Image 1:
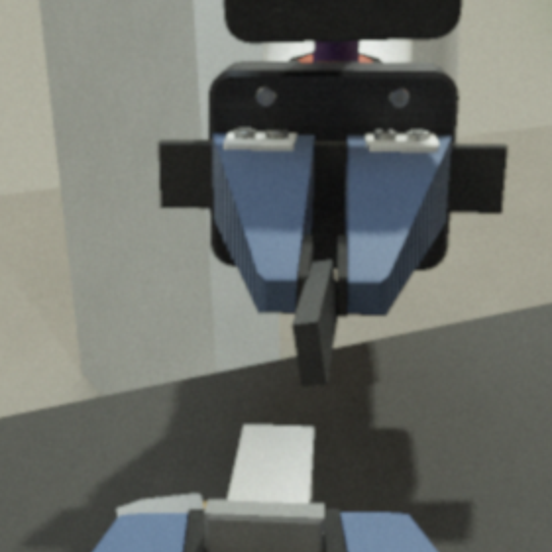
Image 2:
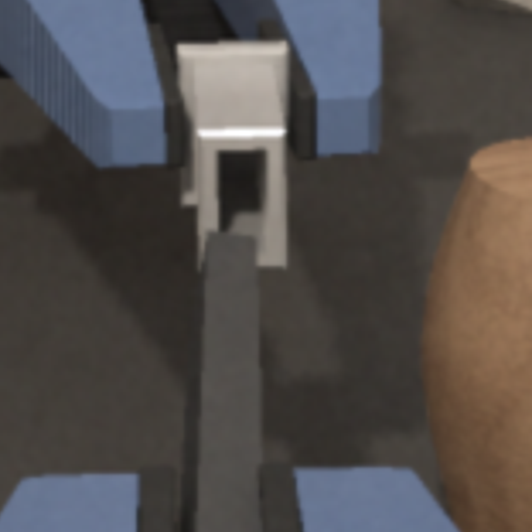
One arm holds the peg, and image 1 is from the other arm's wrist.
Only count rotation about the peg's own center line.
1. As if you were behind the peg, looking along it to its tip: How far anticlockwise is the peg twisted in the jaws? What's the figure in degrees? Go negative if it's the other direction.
-10

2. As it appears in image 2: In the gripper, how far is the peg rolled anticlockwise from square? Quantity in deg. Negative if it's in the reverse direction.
-10
